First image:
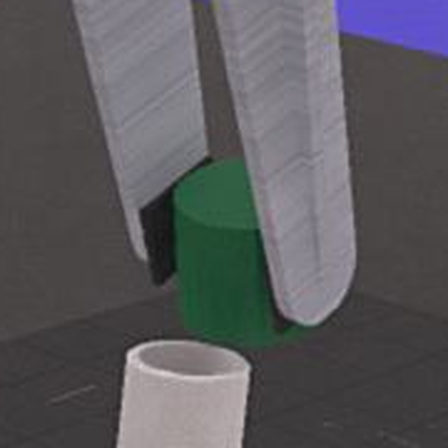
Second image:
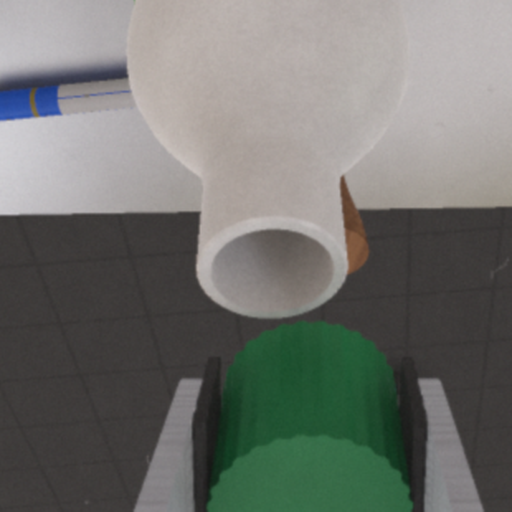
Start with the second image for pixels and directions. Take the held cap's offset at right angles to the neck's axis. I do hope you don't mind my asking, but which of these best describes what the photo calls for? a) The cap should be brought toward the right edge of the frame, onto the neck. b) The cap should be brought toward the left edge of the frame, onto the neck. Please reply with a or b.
b
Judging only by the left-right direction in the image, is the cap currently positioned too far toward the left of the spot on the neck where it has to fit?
No
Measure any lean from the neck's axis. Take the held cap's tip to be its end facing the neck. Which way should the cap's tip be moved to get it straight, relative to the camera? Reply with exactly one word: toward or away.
toward
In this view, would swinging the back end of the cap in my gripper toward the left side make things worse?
Yes
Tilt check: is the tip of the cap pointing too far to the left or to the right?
right
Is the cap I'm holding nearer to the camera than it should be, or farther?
It's farther than it should be.
